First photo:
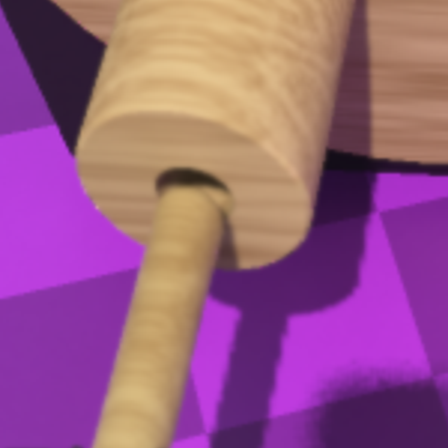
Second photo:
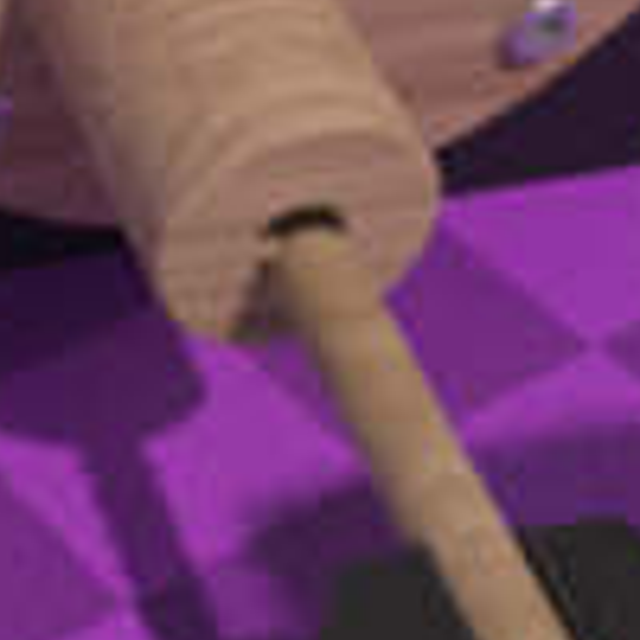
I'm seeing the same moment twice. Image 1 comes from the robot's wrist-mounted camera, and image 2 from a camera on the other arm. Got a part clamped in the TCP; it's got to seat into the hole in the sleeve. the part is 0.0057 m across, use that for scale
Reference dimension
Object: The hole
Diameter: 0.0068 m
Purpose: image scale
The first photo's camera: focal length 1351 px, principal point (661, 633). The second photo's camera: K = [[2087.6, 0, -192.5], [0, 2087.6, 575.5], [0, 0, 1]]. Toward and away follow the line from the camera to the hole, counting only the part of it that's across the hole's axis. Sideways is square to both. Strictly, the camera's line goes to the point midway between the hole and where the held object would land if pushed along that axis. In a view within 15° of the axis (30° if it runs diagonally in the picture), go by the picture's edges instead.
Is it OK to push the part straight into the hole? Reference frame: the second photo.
Yes. It's lined up and straight, so push it straight in.
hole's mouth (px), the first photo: (195, 195)
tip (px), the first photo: (195, 196)
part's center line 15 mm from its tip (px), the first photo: (161, 333)
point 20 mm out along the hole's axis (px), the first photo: (148, 380)
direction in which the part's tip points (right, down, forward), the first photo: [0.04, -0.90, 0.44]
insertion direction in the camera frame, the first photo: [0.04, -0.90, 0.44]
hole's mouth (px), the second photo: (298, 242)
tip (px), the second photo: (300, 243)
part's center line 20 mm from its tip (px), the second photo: (413, 458)
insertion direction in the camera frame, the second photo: [-0.20, -0.76, 0.62]
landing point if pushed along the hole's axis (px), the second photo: (299, 242)
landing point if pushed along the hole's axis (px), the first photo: (195, 195)
